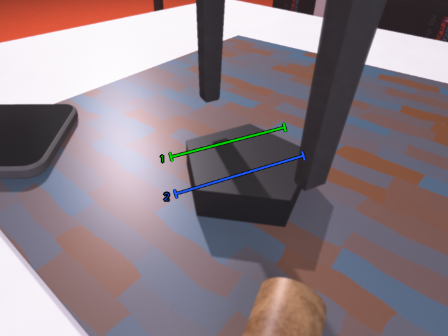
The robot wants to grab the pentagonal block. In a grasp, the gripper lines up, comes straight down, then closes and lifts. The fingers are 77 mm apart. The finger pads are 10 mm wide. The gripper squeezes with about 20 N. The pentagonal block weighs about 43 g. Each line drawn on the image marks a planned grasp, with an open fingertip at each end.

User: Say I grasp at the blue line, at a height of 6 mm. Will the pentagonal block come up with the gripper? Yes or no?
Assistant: Yes
